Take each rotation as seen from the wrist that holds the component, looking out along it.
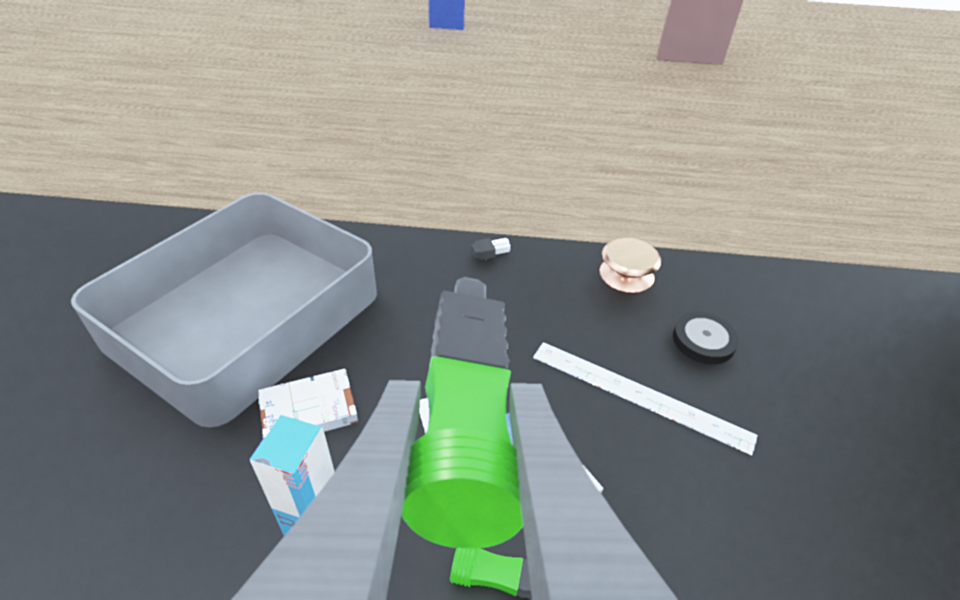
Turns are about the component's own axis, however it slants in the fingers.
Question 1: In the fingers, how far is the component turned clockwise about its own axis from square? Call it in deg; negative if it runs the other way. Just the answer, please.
+11
